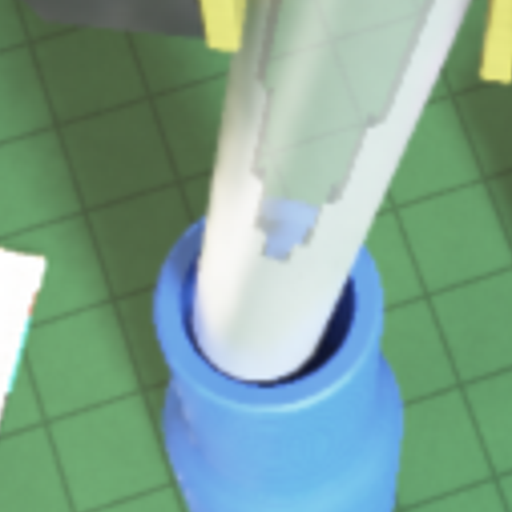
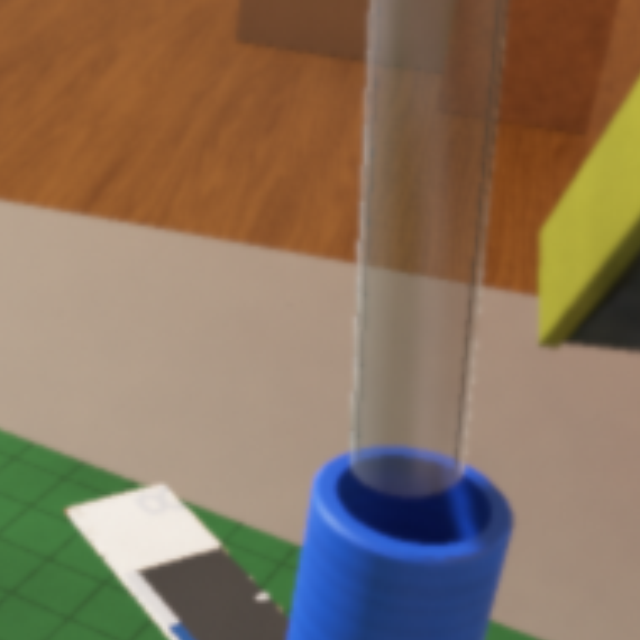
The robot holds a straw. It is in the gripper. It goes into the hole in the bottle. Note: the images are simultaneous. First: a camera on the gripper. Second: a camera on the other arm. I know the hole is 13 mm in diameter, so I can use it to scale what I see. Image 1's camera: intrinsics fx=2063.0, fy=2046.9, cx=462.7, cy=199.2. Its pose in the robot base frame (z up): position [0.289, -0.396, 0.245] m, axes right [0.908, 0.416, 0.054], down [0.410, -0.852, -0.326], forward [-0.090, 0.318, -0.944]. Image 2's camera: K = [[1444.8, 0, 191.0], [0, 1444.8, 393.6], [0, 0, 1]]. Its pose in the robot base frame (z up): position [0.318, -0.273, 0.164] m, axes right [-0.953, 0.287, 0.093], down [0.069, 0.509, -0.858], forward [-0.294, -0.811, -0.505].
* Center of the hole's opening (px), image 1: (268, 302)
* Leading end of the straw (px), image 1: (257, 317)
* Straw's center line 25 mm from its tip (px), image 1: (283, 229)
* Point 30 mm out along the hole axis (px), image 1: (250, 164)
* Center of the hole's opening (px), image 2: (413, 498)
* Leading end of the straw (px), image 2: (406, 463)
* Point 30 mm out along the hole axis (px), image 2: (484, 157)
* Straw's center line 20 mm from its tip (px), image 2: (421, 246)
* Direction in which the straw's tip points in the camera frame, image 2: [0.02, 0.85, 0.53]
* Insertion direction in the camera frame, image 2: [-0.09, 0.86, 0.51]
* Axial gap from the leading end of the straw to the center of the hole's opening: 2.3 mm
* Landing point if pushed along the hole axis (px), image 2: (402, 485)
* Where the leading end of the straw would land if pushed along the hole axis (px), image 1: (259, 325)
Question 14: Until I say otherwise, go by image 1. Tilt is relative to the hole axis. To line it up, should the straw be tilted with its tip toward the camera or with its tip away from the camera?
Tilt it 4° with its tip toward the camera.
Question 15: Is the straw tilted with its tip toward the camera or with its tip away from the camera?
It's tilted 4° with its tip away from the camera.
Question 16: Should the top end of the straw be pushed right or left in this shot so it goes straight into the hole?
Left.
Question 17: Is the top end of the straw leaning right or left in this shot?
Right.
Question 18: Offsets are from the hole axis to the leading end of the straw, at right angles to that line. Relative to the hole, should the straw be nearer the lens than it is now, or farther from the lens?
Farther
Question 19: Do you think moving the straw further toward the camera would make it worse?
Yes
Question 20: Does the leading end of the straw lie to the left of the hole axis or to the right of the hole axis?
Left
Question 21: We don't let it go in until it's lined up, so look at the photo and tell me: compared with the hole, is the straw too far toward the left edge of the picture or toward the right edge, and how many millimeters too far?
Toward the left edge, 0.9 mm
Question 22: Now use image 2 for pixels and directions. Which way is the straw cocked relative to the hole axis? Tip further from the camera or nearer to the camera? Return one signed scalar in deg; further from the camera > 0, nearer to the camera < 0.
+3
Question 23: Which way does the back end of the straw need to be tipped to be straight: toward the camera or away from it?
The back end needs to be tipped away from the camera.
